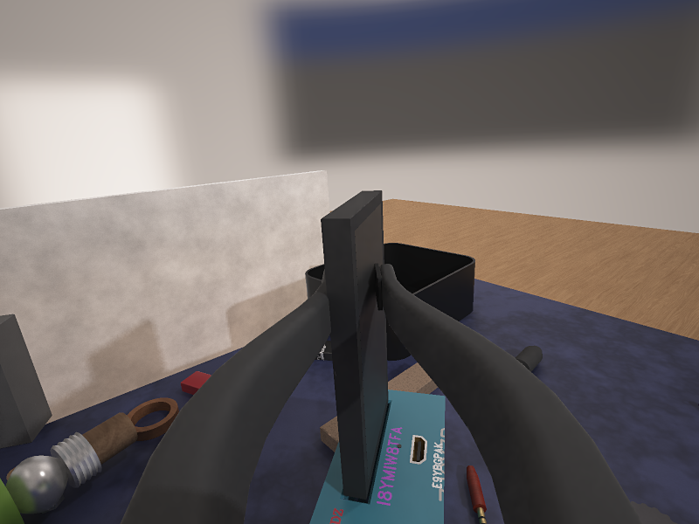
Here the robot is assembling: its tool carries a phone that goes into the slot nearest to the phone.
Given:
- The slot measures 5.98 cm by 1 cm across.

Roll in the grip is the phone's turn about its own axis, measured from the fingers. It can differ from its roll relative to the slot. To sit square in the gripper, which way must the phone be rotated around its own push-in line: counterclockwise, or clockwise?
It must be rotated counterclockwise, by 14 degrees.

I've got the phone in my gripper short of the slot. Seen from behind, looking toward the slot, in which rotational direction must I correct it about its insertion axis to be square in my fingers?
Counter-clockwise
